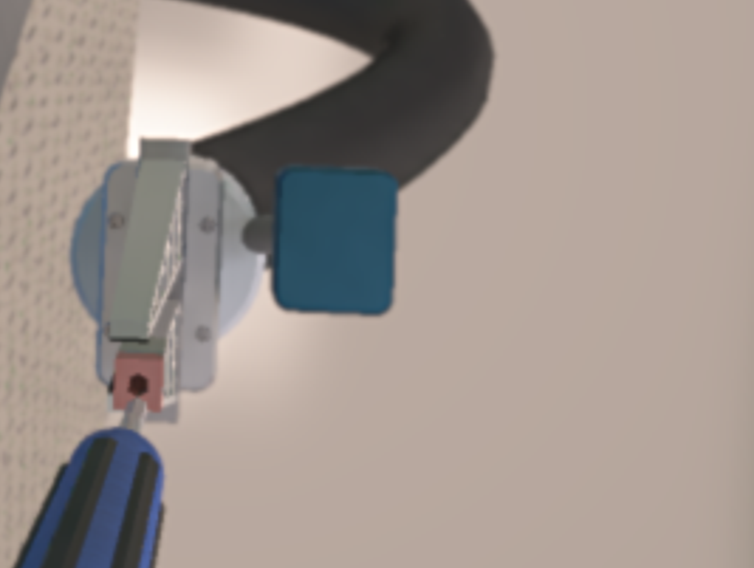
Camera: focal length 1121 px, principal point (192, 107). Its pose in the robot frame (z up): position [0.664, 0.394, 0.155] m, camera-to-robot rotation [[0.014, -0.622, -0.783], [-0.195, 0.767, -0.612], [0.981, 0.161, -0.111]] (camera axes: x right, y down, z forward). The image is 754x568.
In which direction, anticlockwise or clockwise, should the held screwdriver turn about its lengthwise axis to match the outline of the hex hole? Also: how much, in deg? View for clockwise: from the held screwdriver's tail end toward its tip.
Hard to tell from this view: probably between 20° clockwise and 12° anticlockwise. I'd look again from closer, or from another side.

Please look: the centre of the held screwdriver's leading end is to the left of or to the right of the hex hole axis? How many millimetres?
1 mm right

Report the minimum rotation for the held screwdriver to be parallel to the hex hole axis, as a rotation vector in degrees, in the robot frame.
[1, 0, -1]

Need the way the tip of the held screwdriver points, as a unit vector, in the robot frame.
[-0.78, -0.62, -0.08]

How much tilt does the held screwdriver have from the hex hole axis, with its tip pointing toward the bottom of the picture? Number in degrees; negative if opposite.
-1

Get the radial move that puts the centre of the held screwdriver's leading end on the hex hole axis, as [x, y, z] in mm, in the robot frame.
[0.9, -1.1, -0.8]

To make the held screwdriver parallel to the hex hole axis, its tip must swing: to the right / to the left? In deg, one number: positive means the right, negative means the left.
-1

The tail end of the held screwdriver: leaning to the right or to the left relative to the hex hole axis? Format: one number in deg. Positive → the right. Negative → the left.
-1

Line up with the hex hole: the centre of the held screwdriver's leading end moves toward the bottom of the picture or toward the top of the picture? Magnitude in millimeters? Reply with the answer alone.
1 mm up
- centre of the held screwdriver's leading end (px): (137, 407)
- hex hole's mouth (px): (137, 385)
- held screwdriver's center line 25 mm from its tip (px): (123, 451)
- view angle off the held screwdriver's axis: 16°

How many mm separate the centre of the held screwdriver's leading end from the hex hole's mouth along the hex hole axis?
Hard to tell when looking along the axis: probably 0 to 19 mm. A side view would help.
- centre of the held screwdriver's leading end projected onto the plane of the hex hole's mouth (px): (140, 393)
